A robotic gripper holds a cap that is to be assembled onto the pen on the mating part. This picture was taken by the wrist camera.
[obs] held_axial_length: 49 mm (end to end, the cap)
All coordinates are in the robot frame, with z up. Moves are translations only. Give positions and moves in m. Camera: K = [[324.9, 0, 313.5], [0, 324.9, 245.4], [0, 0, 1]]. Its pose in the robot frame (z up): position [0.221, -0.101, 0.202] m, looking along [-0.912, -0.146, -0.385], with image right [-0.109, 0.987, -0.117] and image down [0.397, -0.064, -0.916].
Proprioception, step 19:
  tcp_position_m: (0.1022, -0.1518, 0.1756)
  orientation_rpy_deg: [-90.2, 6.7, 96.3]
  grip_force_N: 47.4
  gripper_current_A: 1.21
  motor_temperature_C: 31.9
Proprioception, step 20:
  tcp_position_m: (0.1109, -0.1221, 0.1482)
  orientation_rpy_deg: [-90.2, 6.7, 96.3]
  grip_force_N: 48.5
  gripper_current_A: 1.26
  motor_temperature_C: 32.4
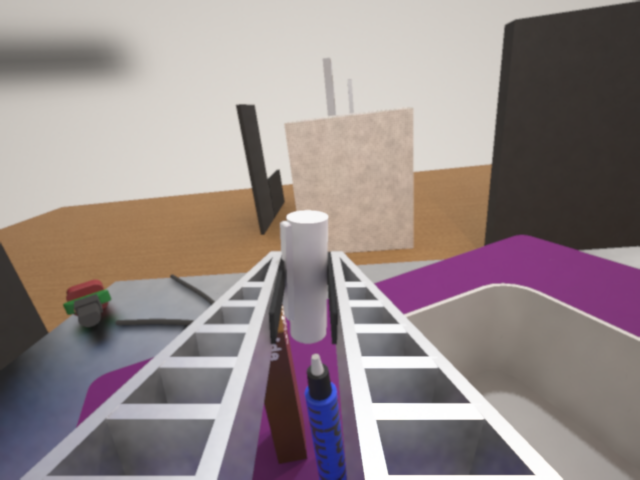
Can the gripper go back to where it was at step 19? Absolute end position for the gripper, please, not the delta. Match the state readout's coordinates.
(0.1022, -0.1518, 0.1756)
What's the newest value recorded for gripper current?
1.26 A
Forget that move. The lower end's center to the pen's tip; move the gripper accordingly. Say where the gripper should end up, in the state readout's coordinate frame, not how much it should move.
(0.1118, -0.1205, 0.1364)
